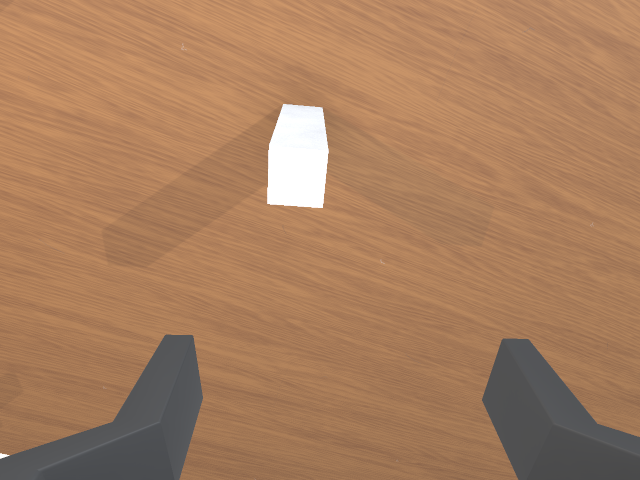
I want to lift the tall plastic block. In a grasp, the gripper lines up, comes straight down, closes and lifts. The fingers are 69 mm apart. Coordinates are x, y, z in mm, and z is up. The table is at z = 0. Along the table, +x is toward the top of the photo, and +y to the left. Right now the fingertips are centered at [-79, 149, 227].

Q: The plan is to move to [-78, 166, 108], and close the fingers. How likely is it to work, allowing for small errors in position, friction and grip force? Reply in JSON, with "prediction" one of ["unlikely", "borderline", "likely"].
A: {"prediction": "borderline"}

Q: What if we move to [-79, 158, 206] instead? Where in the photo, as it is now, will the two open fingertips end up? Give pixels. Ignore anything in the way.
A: [186, 312] and [432, 315]

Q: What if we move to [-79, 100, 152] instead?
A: [369, 224] and [538, 227]

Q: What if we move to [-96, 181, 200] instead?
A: [126, 346] and [348, 348]

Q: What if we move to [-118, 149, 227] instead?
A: [219, 470] and [462, 470]
